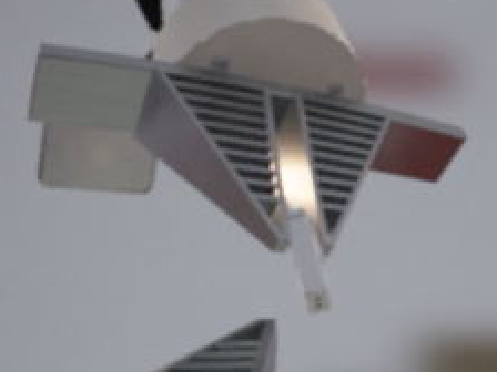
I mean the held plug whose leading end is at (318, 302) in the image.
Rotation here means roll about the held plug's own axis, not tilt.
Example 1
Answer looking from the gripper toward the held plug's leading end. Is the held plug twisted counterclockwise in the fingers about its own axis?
no
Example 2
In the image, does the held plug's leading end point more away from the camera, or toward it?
toward
